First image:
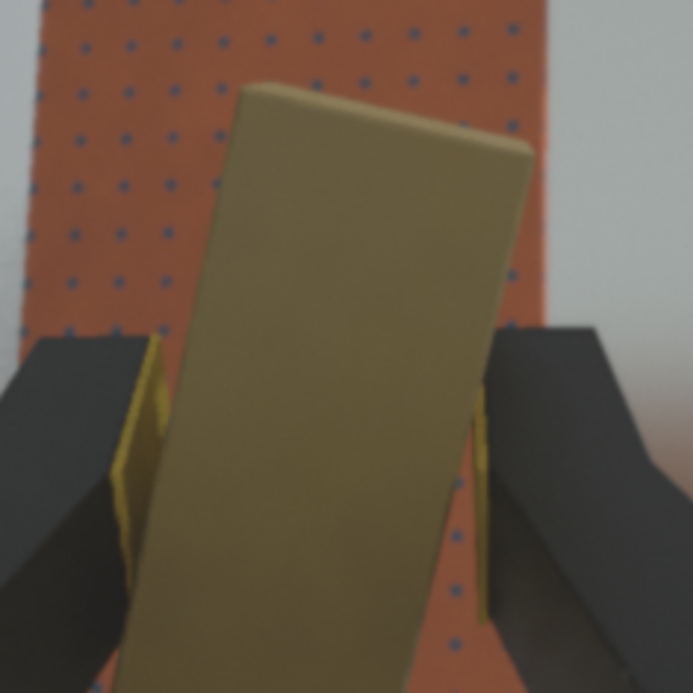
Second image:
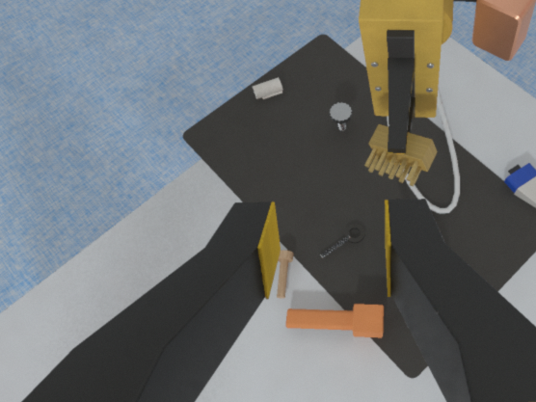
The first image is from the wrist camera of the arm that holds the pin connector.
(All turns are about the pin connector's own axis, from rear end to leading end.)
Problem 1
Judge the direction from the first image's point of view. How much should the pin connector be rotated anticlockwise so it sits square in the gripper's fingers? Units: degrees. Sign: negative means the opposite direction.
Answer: +14
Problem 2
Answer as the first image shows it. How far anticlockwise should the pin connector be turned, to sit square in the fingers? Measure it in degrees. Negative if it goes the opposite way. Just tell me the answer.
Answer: +14
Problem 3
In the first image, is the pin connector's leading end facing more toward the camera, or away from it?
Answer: Away
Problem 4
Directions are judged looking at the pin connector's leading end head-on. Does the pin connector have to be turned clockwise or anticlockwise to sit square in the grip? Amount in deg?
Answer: 14 deg clockwise
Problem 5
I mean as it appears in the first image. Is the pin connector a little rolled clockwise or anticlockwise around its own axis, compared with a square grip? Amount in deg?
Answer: 14 deg clockwise
